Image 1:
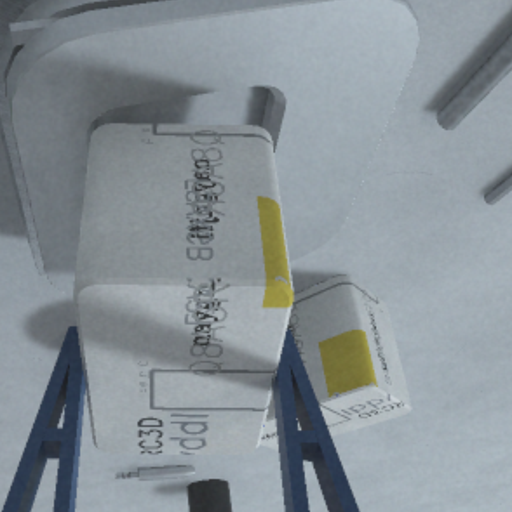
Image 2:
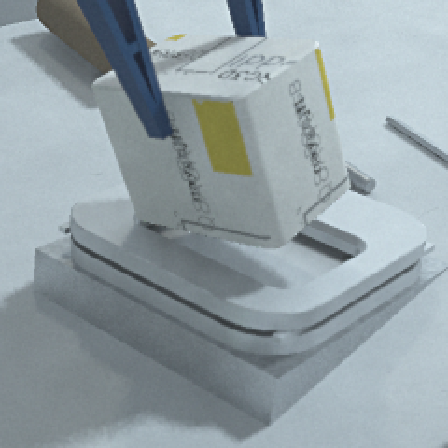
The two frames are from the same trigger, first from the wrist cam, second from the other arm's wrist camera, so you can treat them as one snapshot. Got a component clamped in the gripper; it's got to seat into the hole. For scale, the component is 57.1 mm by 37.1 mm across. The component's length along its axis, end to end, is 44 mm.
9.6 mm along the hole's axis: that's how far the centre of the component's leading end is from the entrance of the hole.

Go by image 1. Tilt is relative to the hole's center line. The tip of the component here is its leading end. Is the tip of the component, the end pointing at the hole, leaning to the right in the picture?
Yes

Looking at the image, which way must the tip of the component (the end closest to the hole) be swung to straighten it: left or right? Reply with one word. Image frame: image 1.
left

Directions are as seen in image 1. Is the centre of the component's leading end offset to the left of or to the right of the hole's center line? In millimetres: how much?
3 mm left

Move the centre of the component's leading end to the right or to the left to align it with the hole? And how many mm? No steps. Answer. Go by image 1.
3 mm right

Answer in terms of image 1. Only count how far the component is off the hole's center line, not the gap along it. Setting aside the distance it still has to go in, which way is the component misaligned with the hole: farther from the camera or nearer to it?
Nearer

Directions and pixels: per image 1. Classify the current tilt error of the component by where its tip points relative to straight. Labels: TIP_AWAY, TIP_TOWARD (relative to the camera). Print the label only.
TIP_AWAY
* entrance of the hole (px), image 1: (182,196)
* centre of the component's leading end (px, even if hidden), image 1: (178,229)
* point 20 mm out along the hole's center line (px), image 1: (203,265)
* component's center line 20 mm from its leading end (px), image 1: (178,292)
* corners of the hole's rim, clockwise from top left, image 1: (94,118), (281,89), (244,251), (107,277)
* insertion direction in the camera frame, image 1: [-0.23, -0.88, 0.41]
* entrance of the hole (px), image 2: (248,230)
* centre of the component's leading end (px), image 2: (241,203)
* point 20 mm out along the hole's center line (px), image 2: (253,168)
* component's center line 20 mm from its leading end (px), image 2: (224,142)
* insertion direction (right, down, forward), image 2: [-0.08, 0.90, 0.44]
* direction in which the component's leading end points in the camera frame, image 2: [0.23, 0.85, 0.48]
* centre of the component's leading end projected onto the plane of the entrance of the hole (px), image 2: (239,232)
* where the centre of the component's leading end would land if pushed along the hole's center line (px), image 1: (168,196)
